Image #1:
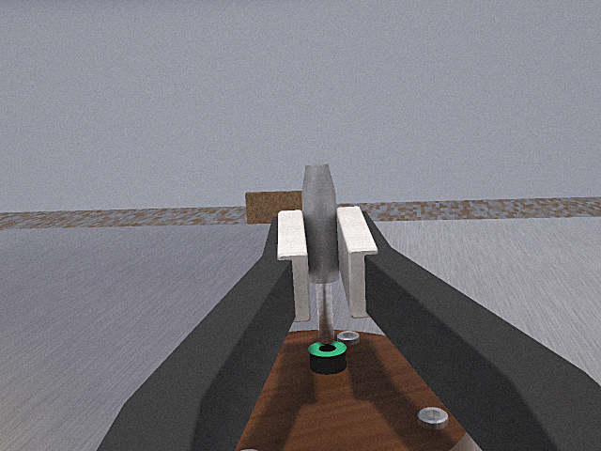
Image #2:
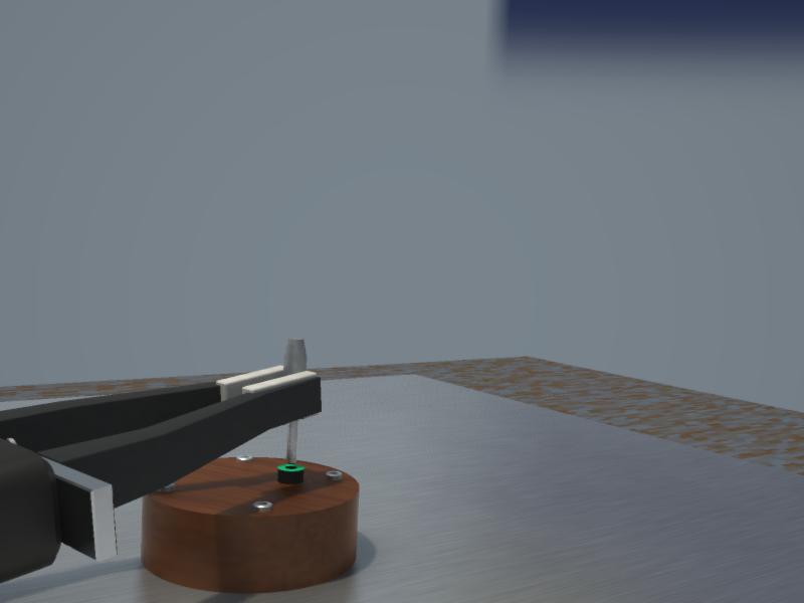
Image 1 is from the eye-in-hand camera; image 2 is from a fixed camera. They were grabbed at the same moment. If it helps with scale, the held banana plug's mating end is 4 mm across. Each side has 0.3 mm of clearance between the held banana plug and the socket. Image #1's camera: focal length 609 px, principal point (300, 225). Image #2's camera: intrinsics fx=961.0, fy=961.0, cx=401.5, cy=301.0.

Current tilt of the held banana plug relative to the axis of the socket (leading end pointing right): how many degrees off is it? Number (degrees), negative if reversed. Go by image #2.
0
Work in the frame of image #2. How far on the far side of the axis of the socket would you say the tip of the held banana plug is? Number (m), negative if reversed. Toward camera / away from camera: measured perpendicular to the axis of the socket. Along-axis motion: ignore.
0.0001
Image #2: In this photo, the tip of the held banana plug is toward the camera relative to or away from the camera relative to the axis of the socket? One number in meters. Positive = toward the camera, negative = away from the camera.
-0.0001
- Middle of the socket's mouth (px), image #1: (327, 348)
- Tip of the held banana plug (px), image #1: (326, 342)
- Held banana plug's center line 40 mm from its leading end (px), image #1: (318, 195)
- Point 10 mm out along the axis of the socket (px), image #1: (325, 313)
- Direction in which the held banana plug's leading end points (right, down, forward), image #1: [0.06, 0.98, 0.21]
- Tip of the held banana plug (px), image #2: (291, 463)
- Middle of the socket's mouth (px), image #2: (291, 467)
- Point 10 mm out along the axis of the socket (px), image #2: (292, 442)
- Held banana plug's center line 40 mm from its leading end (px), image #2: (295, 359)
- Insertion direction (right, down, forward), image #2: [-0.05, 1.00, 0.08]
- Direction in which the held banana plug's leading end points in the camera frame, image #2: [-0.05, 1.00, 0.08]
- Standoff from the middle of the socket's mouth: 0.0016 m
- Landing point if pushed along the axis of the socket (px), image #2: (290, 467)
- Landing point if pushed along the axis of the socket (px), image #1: (327, 348)
